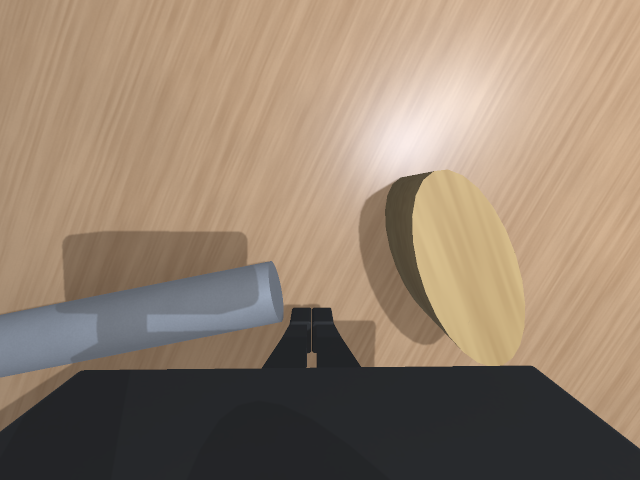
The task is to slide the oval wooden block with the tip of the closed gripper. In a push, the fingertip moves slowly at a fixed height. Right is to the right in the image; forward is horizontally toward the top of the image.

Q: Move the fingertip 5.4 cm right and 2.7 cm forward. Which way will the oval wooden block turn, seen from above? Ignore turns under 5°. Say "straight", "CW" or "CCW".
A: straight
